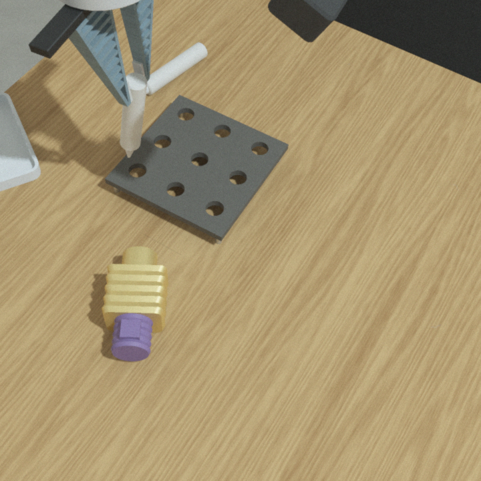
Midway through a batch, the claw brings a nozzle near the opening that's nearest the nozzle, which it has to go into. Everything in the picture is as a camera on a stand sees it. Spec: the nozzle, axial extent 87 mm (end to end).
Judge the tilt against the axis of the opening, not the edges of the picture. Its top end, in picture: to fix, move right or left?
left

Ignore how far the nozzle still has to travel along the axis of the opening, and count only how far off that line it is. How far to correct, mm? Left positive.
-5.2 mm

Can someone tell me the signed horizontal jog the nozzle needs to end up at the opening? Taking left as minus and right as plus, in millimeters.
+5.2 mm

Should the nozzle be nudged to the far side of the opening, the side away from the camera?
Yes

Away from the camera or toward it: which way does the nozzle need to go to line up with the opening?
away

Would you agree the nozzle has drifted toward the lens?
Yes

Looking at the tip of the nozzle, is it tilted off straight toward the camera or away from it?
Away

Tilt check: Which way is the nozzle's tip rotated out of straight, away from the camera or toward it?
The tip is rotated 7° away from the camera.
